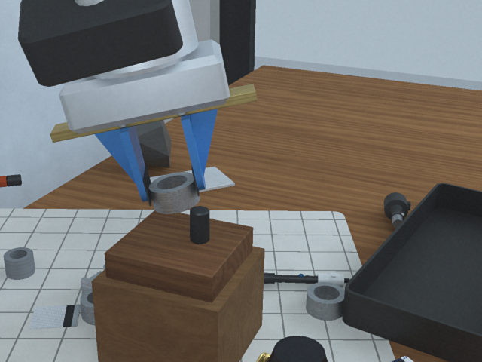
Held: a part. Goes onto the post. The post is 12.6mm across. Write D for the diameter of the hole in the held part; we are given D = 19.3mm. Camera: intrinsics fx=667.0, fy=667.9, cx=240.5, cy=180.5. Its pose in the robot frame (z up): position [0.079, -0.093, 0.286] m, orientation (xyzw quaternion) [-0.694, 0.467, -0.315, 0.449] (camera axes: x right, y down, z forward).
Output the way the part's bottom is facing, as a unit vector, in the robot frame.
[0.08, -0.19, -0.98]
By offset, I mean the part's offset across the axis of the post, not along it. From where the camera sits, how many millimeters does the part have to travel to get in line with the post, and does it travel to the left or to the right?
13.9 mm, to the right
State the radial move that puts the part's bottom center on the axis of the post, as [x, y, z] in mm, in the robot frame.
[3.0, -14.0, 0.0]
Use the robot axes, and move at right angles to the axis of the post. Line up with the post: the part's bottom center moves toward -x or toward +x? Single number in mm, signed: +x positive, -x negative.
3.0
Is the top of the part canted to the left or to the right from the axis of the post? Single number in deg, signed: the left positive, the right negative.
12
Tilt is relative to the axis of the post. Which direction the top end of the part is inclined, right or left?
It is inclined to the left.
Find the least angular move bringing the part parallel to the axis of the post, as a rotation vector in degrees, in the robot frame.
[11, 5, 0]
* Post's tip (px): (199, 209)
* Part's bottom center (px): (177, 203)
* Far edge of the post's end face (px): (199, 206)
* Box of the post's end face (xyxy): [191, 205, 208, 213]
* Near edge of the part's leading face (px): (177, 213)
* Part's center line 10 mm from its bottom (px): (173, 188)
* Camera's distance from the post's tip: 41.7 cm
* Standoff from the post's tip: 3.1 mm
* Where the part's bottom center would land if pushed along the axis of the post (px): (177, 207)
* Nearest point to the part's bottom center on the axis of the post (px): (199, 205)
